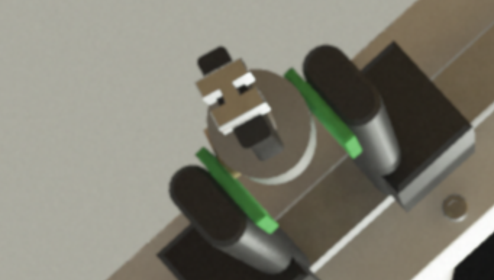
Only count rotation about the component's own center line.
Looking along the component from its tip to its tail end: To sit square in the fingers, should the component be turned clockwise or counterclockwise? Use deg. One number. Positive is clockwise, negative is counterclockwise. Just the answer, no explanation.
-14
